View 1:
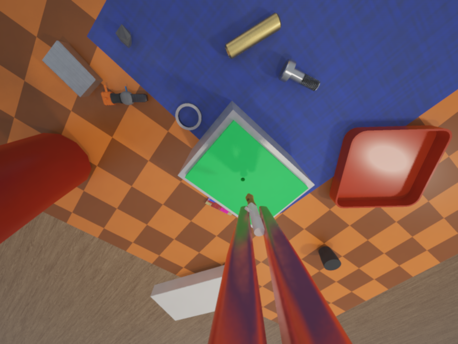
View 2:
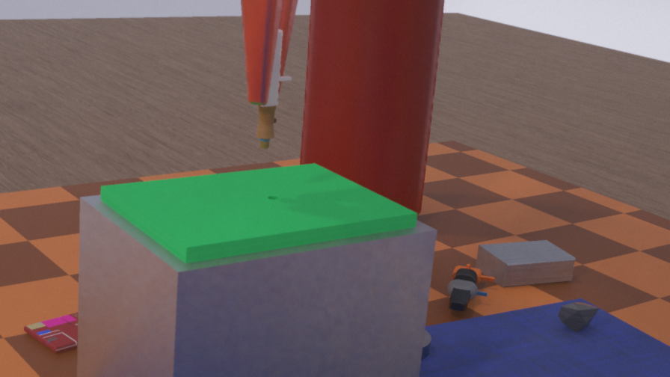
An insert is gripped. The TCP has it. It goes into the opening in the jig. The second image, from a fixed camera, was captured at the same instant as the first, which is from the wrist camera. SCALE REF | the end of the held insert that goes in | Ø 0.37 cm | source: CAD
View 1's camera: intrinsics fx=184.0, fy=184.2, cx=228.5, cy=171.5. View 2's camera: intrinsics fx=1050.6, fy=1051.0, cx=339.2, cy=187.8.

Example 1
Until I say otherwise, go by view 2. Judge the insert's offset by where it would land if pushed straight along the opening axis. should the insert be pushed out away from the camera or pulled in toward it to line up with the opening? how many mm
pushed out away from the camera, 2.7 mm
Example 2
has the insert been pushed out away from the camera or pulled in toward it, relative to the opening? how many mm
pulled in toward the camera, 2.7 mm
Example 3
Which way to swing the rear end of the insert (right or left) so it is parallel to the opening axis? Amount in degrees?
0°
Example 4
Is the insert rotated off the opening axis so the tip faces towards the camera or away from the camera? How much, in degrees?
away, 4°
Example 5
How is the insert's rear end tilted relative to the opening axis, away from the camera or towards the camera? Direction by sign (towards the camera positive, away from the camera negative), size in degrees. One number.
+4
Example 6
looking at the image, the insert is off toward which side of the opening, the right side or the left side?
the left side
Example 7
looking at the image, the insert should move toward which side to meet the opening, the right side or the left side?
the right side
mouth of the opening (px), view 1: [242, 179]
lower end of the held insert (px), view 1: [248, 194]
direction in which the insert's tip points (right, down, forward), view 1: [-0.06, -0.43, 0.90]
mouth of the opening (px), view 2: [273, 197]
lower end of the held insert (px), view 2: [264, 147]
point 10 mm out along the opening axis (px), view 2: [274, 173]
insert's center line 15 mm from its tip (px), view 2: [267, 110]
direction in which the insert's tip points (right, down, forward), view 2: [-0.09, 0.93, 0.36]
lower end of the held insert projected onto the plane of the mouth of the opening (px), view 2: [260, 199]
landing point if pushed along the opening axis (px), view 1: [246, 182]
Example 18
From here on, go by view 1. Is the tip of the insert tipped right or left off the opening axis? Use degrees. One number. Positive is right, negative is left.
-4
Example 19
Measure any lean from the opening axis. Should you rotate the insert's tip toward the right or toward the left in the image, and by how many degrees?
Toward the right, 4°
